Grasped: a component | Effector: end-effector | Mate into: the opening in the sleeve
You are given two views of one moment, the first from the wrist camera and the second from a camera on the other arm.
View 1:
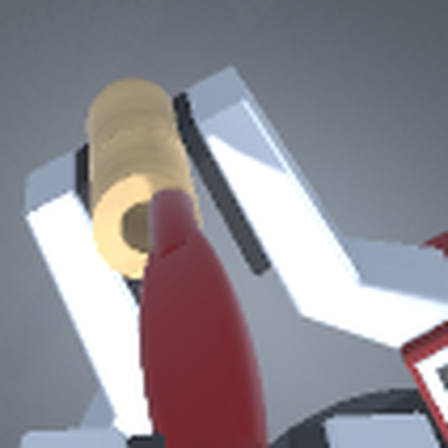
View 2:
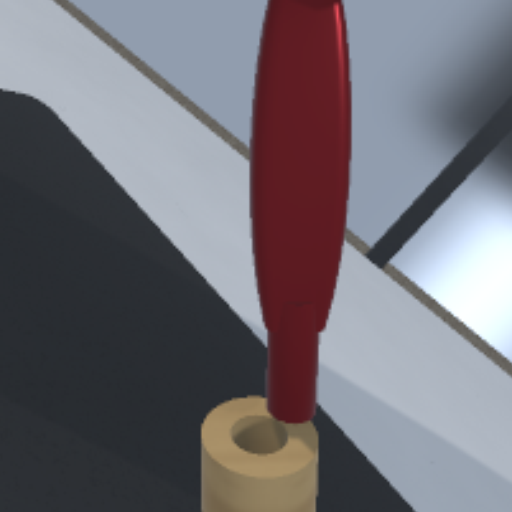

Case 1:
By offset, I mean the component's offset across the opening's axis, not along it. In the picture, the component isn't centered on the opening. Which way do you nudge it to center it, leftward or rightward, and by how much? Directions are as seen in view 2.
Leftward, 2.8 mm

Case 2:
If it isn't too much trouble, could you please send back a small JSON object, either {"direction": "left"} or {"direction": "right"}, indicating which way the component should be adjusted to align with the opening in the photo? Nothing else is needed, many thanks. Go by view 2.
{"direction": "left"}

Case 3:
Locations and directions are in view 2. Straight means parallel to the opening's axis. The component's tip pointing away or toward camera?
toward

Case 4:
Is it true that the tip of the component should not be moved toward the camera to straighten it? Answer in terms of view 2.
Yes

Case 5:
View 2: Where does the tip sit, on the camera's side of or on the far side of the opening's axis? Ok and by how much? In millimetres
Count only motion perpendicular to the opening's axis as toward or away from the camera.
Far side, 1.7 mm

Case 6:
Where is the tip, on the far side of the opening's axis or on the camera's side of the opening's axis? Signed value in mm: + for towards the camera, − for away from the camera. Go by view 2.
-1.7

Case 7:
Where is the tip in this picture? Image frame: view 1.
(170, 210)

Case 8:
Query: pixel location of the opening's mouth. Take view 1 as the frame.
(146, 227)

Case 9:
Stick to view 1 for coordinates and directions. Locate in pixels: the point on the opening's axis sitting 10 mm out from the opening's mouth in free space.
(154, 286)

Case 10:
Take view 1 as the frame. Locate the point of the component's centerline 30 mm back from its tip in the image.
(206, 404)

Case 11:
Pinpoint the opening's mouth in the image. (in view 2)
(259, 434)

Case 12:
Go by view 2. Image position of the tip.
(290, 409)

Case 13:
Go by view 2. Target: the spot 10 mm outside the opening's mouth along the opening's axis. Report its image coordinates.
(260, 337)

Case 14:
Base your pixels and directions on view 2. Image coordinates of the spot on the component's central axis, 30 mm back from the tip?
(301, 90)

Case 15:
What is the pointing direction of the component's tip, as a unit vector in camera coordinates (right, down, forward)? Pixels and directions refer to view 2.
[0.00, 0.98, 0.18]

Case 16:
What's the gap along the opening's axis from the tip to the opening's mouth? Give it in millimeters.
1.6 mm

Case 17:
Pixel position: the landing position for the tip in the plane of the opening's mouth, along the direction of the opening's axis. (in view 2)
(290, 424)

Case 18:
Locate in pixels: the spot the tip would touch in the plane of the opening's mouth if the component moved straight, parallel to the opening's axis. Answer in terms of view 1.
(169, 201)
